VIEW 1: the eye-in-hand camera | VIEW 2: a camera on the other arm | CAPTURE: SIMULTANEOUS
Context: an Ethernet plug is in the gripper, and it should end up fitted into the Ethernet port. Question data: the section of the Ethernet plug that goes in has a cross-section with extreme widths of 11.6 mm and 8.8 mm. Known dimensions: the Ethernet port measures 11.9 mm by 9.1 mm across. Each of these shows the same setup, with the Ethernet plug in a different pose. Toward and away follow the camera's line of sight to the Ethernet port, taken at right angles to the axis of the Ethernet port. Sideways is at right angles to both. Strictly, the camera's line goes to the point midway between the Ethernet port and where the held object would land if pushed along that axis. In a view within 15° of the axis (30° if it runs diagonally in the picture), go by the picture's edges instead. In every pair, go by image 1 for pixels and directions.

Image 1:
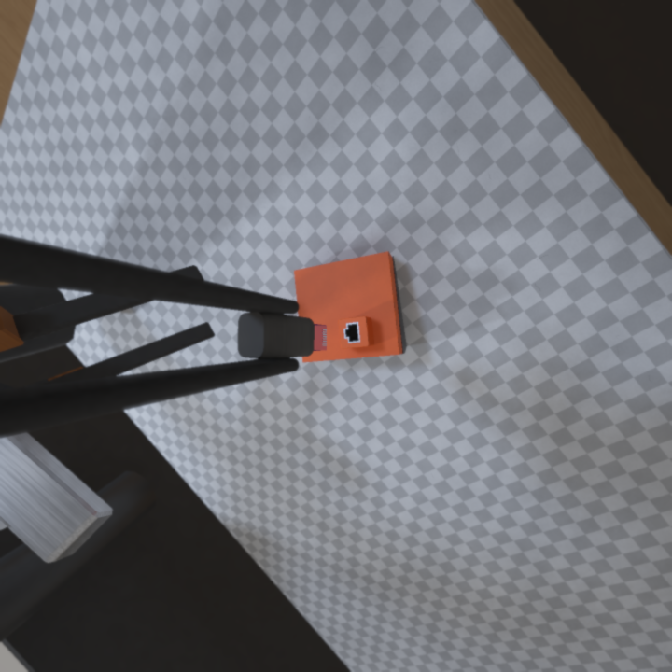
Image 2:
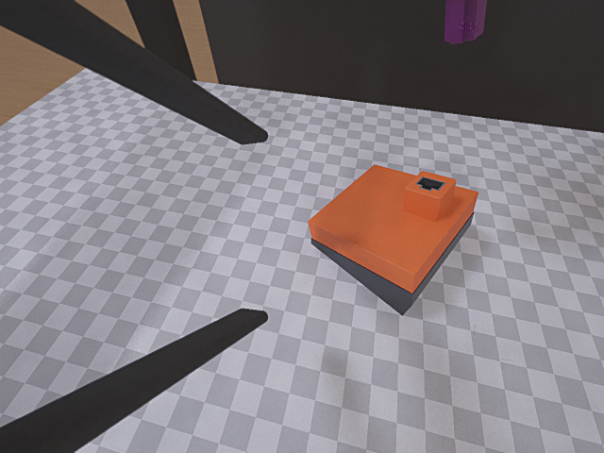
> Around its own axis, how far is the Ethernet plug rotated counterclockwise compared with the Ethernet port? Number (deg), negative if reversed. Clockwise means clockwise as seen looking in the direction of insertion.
-6.1
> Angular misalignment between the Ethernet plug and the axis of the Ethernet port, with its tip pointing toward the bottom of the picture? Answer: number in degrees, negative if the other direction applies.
1.2
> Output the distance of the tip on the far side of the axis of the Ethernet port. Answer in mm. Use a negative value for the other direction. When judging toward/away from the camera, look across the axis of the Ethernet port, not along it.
-4.8
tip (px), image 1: (320, 337)
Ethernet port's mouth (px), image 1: (353, 332)
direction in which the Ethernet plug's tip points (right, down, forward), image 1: [0.46, 0.02, 0.89]

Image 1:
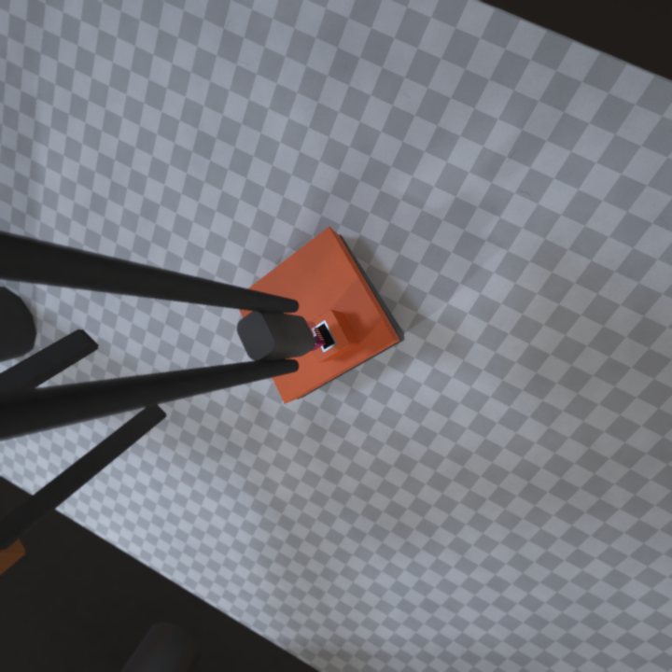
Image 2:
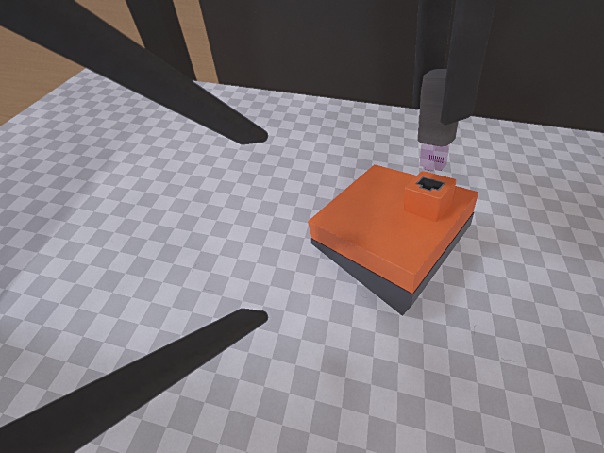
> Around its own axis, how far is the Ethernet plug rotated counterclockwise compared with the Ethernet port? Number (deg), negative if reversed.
0.0
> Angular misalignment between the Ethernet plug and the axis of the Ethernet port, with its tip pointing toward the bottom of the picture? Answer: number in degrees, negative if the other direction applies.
0.3
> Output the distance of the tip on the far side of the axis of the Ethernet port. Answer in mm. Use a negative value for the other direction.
-0.1
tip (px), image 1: (314, 336)
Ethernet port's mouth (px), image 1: (324, 336)
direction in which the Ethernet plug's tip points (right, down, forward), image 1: [0.36, 0.01, 0.93]

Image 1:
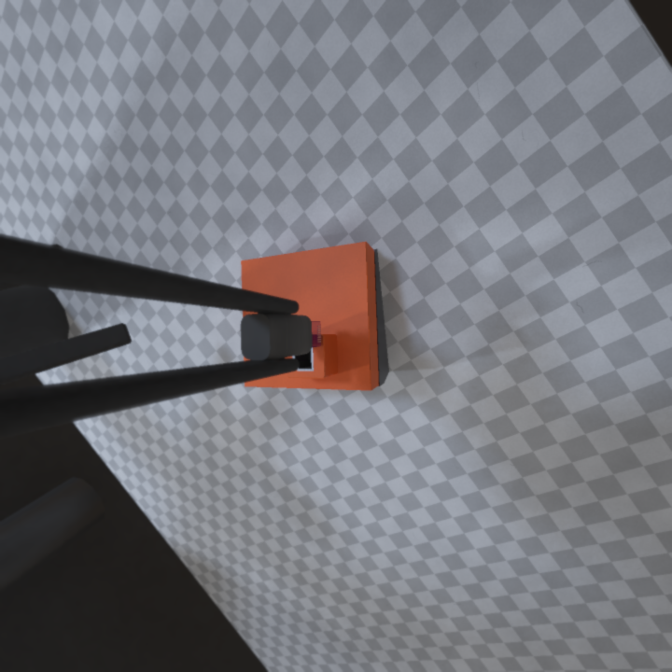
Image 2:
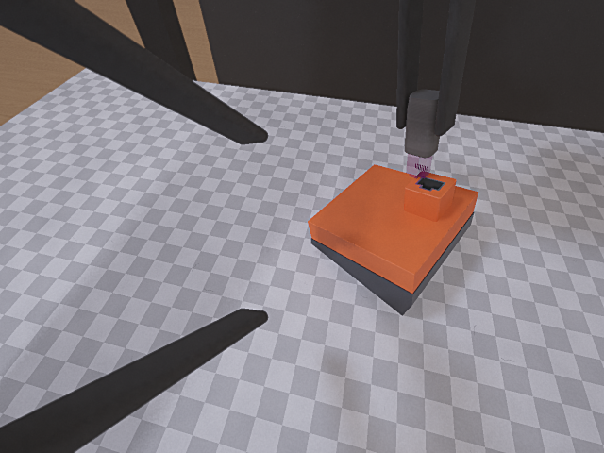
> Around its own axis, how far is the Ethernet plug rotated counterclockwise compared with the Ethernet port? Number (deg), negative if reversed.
-2.0
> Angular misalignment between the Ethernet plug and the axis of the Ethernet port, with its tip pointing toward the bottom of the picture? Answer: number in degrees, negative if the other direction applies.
-1.7
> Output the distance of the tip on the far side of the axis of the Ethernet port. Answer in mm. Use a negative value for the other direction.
-6.1
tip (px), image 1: (314, 333)
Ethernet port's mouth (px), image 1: (304, 356)
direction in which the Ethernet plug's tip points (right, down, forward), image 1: [0.36, -0.03, 0.93]

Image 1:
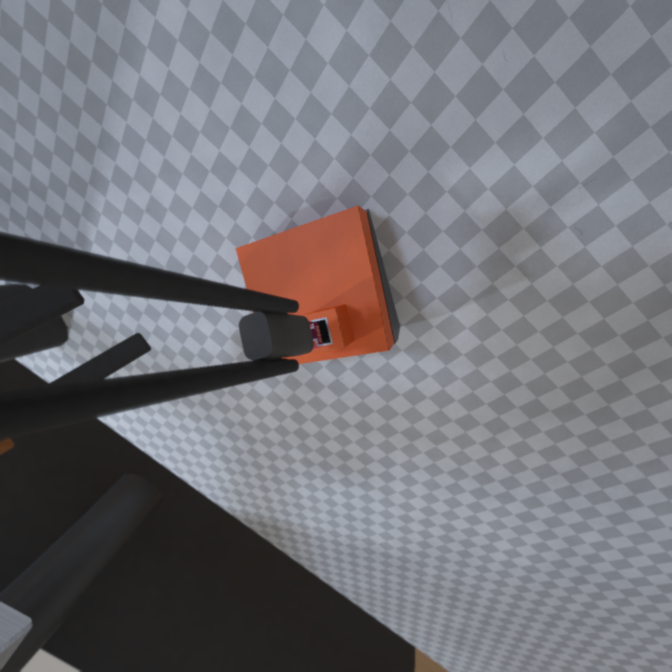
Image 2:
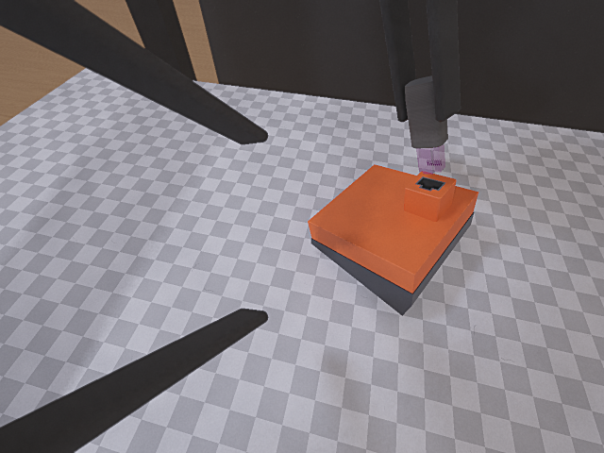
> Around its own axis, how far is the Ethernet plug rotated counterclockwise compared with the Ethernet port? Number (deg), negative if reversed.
4.6
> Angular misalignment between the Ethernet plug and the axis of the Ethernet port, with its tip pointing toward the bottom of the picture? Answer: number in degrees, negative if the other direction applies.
11.3
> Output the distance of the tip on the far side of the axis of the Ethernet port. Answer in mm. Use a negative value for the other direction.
-0.1
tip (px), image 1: (314, 335)
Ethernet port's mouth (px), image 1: (321, 332)
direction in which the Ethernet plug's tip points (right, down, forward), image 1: [0.36, 0.00, 0.93]

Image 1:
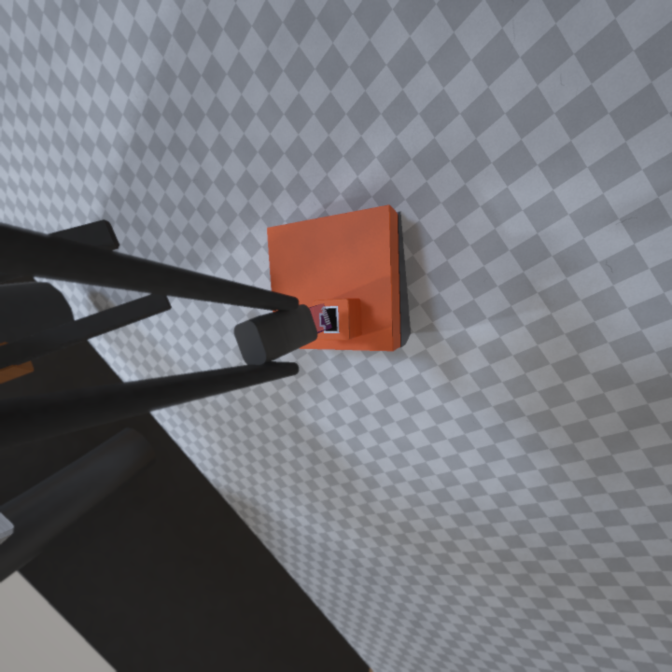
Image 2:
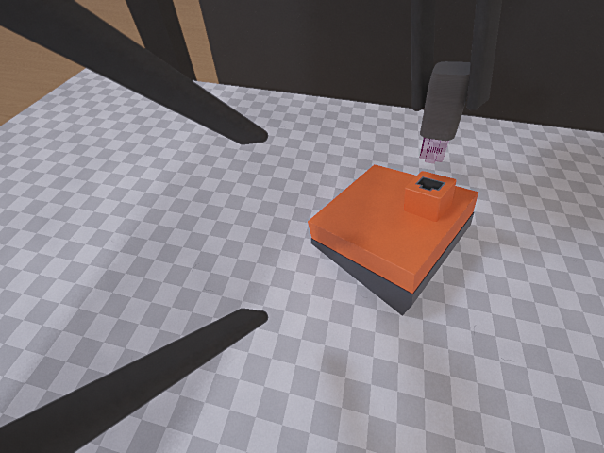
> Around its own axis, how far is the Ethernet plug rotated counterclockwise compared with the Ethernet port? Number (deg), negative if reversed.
14.2
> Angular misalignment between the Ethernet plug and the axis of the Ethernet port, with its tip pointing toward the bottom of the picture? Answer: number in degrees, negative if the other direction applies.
-7.1
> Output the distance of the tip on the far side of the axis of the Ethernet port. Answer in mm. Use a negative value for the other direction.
-3.3
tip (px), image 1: (322, 317)
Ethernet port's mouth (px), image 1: (330, 319)
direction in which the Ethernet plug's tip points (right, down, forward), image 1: [0.49, -0.25, 0.83]
